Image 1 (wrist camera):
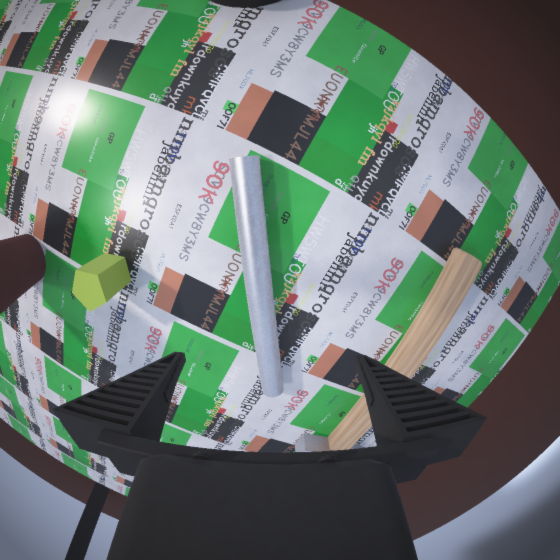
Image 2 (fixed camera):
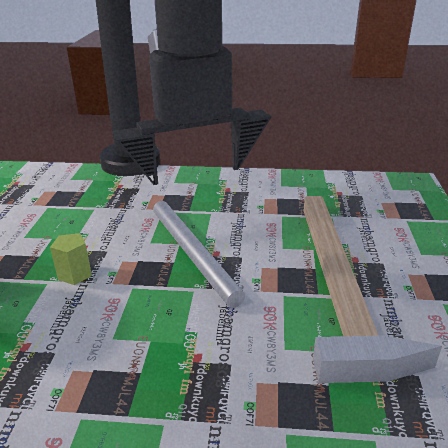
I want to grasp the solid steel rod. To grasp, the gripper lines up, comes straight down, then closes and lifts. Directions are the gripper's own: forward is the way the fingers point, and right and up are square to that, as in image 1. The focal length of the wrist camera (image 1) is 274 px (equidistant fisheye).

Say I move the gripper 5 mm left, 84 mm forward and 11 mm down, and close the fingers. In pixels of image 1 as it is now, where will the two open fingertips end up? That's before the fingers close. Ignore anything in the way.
(213, 300) and (319, 302)

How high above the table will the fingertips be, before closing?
9 mm

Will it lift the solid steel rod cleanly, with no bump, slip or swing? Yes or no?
Yes
